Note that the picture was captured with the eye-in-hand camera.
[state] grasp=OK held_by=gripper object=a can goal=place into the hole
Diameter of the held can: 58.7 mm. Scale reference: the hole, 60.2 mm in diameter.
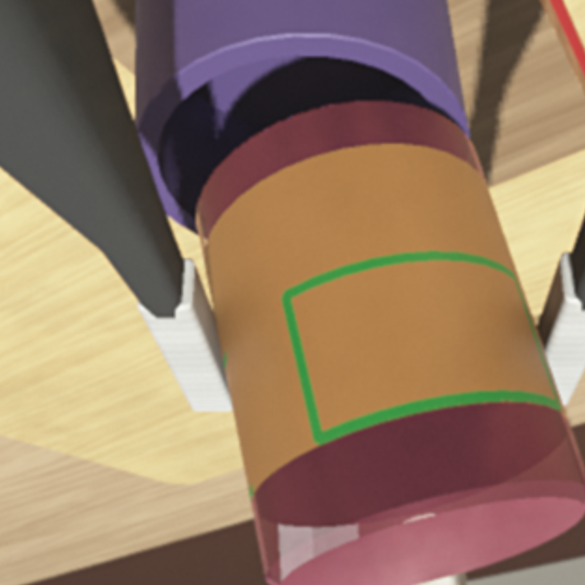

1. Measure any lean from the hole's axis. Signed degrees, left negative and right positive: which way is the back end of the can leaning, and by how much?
+8°
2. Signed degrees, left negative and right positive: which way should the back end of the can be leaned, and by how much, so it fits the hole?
-8°
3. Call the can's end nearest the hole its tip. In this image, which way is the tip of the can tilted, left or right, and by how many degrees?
Left, 8 degrees
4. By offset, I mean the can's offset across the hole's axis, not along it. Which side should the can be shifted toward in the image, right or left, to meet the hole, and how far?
Left, 6.3 mm
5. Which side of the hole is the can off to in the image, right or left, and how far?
Right, 6.3 mm
